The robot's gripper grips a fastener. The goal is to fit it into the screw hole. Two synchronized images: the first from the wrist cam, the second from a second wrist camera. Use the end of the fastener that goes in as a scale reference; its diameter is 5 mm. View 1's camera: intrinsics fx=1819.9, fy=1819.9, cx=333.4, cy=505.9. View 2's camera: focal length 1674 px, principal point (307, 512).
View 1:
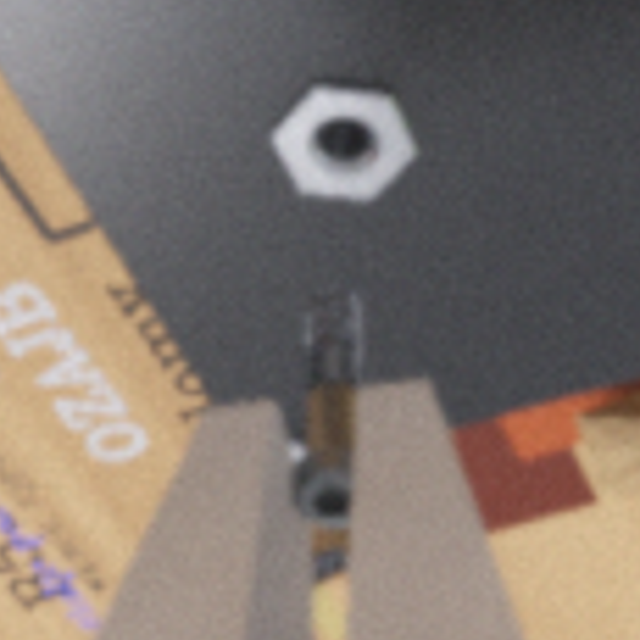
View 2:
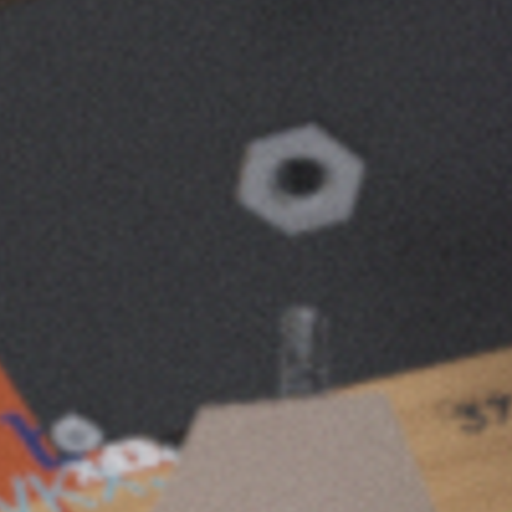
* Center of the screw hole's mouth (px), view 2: (300, 183)
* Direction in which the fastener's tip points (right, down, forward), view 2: [0.00, -0.74, 0.67]
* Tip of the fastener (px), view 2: (303, 323)
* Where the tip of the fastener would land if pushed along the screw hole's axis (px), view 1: (334, 144)
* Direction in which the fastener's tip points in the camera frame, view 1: [0.00, -0.74, 0.67]
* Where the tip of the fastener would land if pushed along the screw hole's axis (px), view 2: (303, 176)
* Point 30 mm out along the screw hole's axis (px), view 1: (345, 335)
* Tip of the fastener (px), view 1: (334, 304)
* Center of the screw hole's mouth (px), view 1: (344, 146)
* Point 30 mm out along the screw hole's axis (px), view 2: (300, 357)
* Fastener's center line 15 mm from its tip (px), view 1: (334, 411)
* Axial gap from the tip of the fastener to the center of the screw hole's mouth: 25.8 mm
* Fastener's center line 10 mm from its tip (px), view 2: (303, 388)
